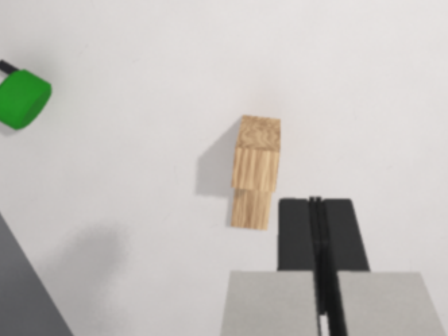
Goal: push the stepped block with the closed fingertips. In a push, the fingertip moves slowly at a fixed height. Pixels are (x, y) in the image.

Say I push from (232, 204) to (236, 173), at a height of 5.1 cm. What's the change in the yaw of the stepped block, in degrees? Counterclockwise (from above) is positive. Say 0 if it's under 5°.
-9
